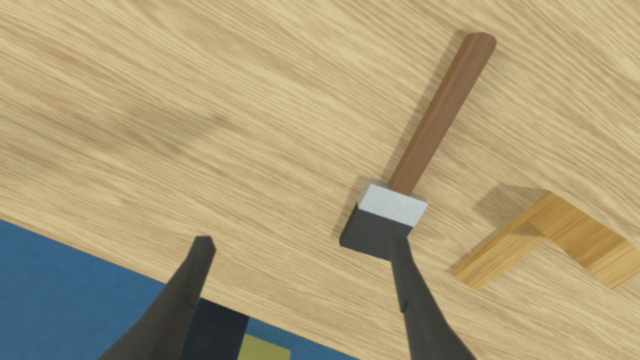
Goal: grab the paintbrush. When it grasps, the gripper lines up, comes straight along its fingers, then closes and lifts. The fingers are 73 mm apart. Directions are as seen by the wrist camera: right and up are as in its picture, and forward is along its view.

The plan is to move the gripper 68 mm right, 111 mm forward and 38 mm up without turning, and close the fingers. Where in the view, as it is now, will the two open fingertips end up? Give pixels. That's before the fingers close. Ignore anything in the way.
(348, 165) and (438, 165)

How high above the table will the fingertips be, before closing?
12 mm

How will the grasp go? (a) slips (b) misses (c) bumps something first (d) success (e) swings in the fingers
a

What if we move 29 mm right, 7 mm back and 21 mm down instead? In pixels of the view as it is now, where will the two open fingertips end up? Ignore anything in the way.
(282, 299) and (469, 302)

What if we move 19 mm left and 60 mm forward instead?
(220, 221) and (335, 222)

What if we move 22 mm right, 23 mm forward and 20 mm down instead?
(275, 271) and (422, 273)

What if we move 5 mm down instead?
(214, 254) and (389, 256)
